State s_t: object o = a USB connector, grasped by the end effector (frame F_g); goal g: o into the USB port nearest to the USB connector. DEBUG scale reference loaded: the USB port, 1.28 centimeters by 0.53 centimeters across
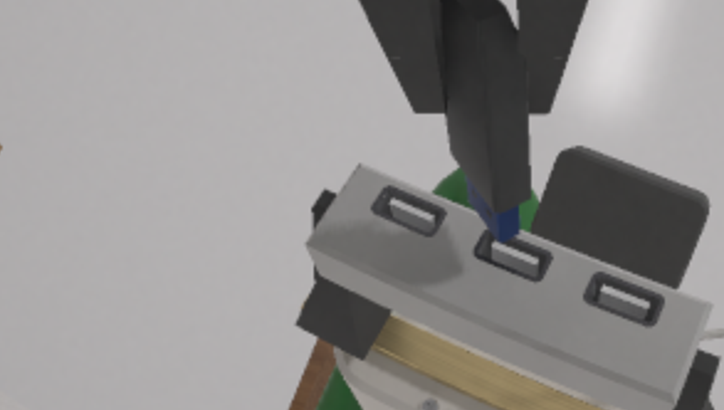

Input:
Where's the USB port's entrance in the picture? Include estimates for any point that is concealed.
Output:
[512, 254]
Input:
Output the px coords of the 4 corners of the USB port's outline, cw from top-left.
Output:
[488, 231], [548, 256], [537, 278], [476, 253]
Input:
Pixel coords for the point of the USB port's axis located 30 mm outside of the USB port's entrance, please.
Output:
[509, 171]
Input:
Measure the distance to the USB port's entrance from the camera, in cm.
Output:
15.6 cm
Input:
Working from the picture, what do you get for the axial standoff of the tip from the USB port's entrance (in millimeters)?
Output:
8 mm
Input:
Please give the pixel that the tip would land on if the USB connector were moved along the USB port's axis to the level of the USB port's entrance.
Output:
[495, 238]
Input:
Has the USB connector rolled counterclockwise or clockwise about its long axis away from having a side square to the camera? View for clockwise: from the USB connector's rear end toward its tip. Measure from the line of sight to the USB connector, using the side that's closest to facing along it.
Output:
Counterclockwise
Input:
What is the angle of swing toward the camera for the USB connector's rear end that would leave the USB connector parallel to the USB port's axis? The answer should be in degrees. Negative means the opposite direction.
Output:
9
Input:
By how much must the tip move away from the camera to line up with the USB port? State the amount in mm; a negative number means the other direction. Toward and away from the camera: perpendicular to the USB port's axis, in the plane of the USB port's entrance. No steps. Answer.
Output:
-4
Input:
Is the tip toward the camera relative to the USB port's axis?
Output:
No
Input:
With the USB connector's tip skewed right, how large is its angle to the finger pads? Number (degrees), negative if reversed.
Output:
2
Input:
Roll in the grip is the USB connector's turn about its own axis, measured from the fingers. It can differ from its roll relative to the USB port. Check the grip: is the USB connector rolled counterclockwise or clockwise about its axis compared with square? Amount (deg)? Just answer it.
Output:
Counterclockwise, 31°
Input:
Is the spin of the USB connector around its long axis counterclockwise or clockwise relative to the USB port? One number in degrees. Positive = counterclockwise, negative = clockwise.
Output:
-34
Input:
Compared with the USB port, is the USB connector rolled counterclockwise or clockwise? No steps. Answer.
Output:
Clockwise
